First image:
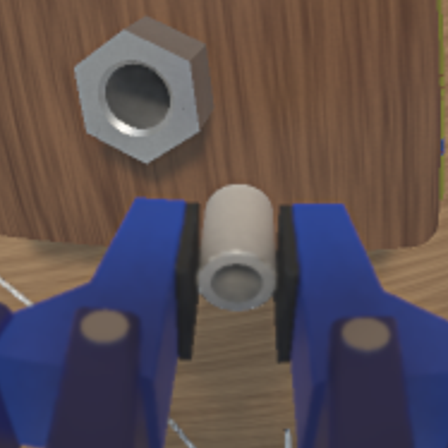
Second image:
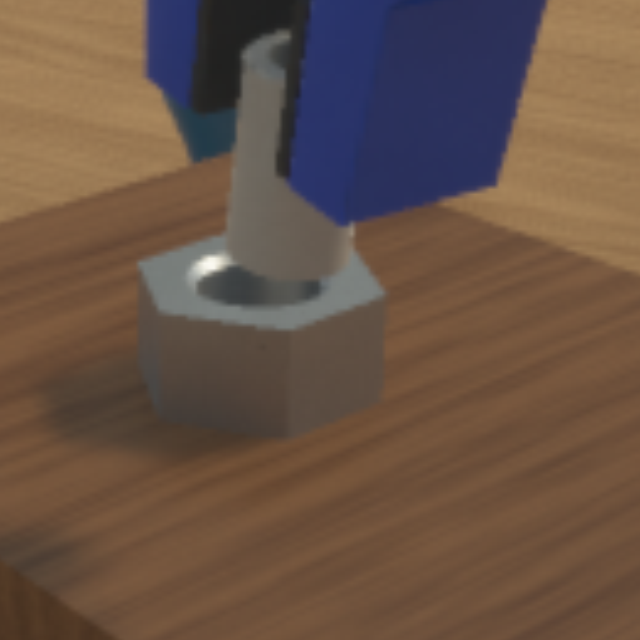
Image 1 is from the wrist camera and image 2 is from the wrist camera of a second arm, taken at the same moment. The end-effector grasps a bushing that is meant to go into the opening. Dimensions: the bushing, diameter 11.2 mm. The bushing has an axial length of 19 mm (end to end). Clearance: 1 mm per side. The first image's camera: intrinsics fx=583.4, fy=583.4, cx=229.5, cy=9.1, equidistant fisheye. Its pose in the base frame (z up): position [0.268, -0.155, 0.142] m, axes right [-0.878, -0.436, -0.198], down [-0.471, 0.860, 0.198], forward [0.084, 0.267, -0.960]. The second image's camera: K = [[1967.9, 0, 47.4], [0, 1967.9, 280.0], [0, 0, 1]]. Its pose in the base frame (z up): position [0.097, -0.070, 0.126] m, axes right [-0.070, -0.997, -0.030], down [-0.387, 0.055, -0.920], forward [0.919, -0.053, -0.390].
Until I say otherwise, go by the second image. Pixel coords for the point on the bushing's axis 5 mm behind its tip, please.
[293, 199]
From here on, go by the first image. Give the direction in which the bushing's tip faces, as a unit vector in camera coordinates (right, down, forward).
[0.03, -0.22, 0.98]
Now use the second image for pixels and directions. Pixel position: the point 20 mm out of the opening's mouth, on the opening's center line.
[261, 94]
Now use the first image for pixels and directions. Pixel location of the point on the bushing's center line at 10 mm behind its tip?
[237, 247]
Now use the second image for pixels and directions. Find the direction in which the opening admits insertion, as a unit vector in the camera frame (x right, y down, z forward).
[0.03, 0.92, 0.39]
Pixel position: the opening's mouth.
[259, 278]
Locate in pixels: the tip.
[287, 248]
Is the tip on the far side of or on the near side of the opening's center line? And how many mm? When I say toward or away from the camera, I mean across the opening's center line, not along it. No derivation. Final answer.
26 mm to the near side
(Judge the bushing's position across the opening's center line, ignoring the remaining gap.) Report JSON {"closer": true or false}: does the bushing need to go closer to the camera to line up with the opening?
{"closer": false}
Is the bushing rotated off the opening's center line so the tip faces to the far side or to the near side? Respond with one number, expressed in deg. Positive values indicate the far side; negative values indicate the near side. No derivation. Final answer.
8
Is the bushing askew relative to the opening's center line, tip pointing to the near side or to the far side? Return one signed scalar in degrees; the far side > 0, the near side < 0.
8
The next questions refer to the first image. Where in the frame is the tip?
[239, 213]
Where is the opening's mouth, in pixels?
[135, 99]
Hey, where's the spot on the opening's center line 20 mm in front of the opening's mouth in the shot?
[91, 141]
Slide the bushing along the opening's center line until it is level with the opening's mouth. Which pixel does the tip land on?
[252, 175]
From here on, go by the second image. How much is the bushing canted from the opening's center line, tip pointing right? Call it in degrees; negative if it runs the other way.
-5
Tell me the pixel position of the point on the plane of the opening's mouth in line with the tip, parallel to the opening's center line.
[284, 389]
